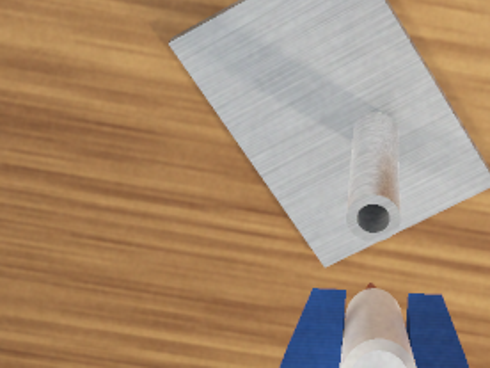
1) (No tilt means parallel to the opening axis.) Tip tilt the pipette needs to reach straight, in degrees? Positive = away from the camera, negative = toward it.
-32°

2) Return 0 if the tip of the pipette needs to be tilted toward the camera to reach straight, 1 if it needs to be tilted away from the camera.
0

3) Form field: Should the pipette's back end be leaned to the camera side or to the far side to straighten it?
The back end should be leaned 32° to the far side.

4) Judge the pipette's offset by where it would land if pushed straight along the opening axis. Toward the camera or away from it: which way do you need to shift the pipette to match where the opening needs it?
Toward

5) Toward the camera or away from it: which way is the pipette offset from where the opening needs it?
Away

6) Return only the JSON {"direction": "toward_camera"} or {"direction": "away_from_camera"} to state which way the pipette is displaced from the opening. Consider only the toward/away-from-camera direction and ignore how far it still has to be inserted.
{"direction": "away_from_camera"}
